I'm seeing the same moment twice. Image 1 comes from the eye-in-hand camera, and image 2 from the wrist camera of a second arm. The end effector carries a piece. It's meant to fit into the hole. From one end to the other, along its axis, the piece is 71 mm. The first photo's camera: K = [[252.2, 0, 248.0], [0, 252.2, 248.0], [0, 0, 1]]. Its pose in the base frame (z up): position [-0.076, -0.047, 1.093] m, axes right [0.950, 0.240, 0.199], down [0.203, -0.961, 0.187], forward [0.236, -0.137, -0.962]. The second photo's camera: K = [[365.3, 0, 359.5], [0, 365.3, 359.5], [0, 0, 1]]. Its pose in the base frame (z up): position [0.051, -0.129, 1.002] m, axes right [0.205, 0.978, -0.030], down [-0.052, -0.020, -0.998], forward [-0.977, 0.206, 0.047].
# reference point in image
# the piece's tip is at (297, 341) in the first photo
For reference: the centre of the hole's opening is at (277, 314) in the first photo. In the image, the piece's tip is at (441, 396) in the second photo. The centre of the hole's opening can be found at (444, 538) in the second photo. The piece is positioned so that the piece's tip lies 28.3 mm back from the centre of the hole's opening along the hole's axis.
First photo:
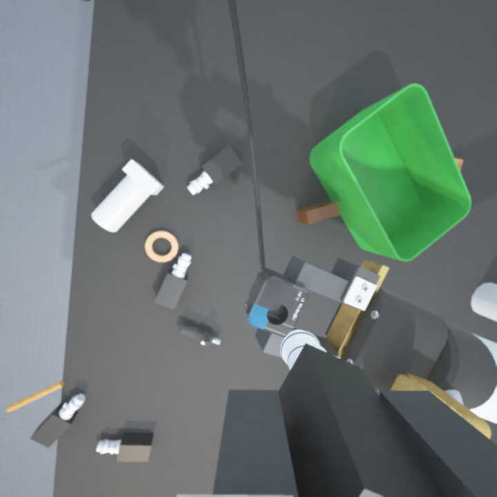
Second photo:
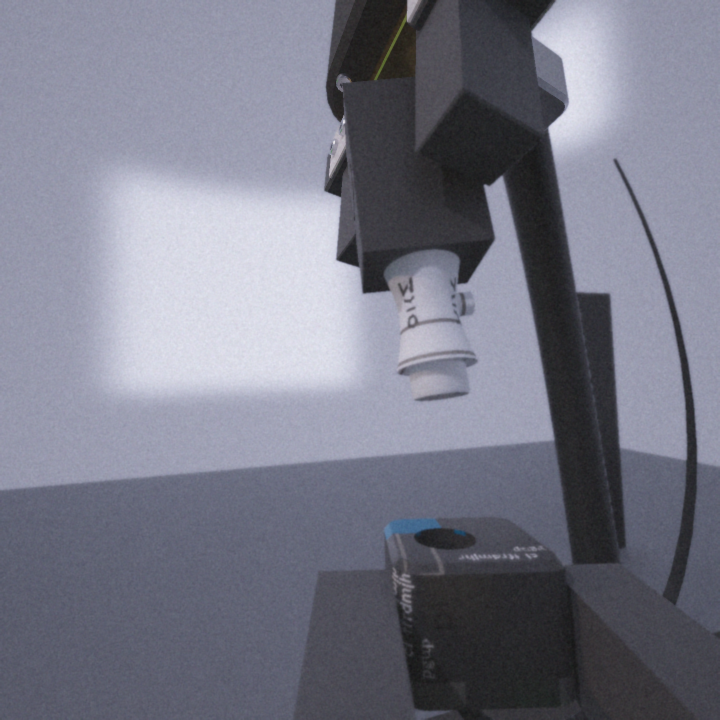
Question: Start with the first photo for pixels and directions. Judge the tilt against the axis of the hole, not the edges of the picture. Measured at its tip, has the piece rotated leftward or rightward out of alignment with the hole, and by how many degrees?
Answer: Rightward, 8°
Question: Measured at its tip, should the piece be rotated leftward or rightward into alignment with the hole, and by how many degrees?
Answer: Leftward, 8°
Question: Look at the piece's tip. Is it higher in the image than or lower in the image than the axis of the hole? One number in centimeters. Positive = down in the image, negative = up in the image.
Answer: 0.07
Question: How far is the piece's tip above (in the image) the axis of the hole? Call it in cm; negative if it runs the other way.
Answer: -0.07
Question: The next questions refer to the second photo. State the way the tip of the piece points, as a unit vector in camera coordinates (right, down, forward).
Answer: [0.10, 0.97, -0.23]
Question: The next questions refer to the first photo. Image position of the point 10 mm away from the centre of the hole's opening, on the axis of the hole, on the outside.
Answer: (282, 322)
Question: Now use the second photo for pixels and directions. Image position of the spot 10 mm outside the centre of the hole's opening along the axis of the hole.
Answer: (442, 486)
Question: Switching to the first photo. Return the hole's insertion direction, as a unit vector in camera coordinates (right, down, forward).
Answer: [-0.13, -0.14, 0.98]
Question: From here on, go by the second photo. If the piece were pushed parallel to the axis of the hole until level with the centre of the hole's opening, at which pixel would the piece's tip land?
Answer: (448, 541)
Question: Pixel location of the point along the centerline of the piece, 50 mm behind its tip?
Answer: (408, 189)
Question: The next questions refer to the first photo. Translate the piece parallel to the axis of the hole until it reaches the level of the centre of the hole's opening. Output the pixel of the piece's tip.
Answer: (281, 315)
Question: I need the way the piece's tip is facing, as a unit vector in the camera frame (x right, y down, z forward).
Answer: [0.00, -0.18, 0.98]
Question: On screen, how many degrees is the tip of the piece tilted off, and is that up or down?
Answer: 2°, up
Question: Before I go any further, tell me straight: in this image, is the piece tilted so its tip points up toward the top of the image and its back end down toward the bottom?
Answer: Yes
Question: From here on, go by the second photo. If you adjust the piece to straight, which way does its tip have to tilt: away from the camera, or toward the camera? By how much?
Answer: Away from the camera, 5 degrees
